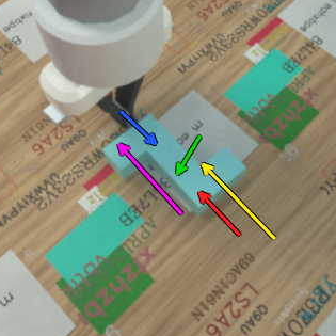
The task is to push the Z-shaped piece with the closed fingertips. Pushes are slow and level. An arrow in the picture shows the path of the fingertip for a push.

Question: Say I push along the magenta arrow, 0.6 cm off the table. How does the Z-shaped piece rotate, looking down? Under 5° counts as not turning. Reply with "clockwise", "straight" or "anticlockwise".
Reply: clockwise
